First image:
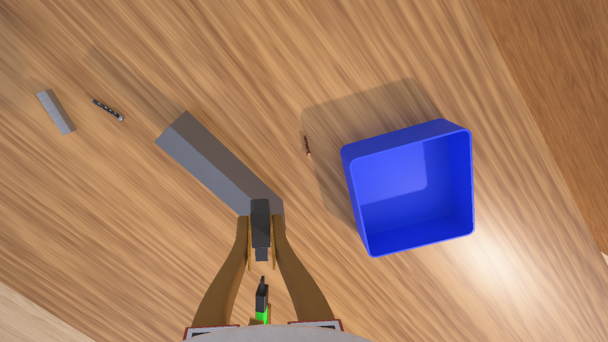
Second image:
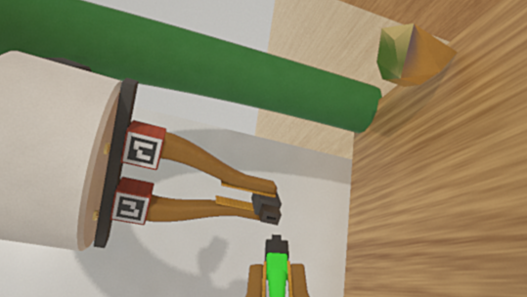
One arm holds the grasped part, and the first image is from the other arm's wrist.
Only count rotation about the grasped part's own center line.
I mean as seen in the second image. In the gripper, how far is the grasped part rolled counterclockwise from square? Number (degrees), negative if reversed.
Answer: -6
